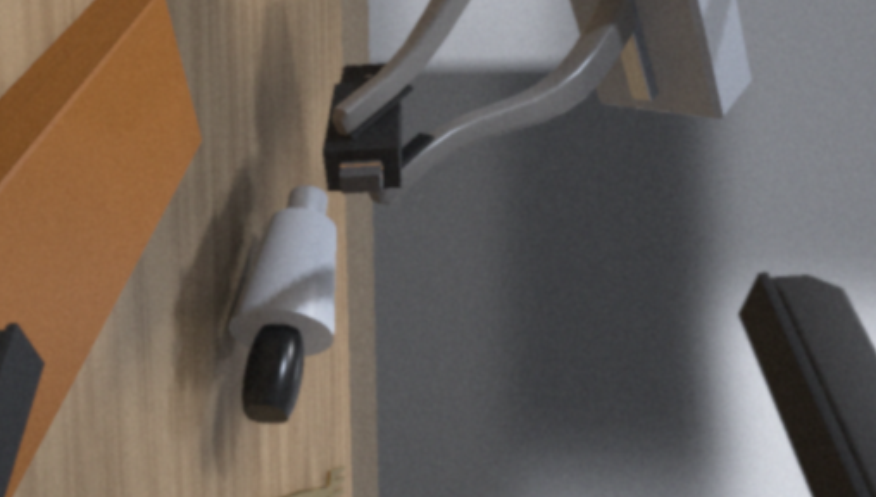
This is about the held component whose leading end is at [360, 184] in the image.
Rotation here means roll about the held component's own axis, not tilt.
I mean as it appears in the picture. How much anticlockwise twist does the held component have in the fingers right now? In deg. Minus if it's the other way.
-17
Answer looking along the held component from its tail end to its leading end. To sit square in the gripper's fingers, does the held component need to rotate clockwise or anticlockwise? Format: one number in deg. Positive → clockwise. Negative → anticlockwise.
17
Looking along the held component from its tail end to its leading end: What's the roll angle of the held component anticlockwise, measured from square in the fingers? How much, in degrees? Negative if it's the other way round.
17
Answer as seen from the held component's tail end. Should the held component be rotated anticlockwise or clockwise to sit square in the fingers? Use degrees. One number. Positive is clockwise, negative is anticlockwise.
17
